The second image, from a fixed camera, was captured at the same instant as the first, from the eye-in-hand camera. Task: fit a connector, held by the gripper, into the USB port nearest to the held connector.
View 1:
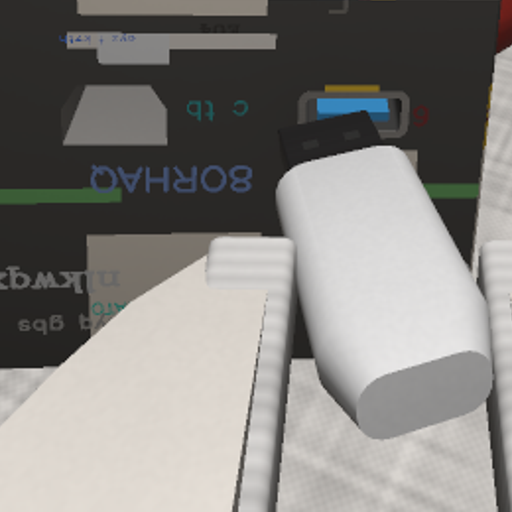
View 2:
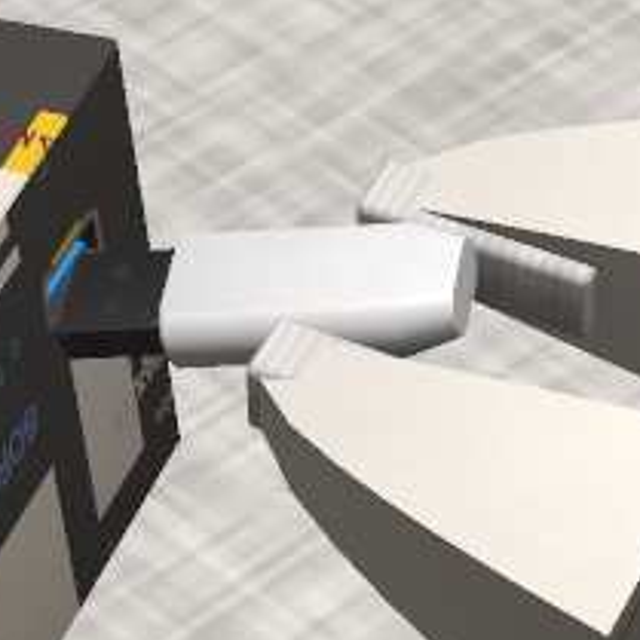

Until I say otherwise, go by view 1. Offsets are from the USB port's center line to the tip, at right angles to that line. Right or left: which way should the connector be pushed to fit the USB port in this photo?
It should be pushed to the right.
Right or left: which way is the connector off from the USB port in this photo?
It's off to the left.
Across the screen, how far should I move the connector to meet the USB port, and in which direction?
4 mm to the right
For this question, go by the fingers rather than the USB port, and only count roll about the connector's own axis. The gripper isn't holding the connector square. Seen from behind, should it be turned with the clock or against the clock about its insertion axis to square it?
It should be turned with the clock.
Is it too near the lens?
No
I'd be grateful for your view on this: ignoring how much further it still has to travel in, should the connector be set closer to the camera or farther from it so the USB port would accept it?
closer
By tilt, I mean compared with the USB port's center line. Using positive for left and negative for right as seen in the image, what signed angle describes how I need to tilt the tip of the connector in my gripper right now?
-11°
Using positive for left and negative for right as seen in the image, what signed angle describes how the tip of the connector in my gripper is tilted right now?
11°
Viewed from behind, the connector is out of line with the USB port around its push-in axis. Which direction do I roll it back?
Clockwise
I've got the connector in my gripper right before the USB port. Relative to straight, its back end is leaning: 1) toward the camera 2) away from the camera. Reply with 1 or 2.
1
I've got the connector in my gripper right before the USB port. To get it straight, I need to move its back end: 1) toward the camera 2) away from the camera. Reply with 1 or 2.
2
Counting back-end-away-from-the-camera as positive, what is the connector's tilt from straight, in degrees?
-8 degrees
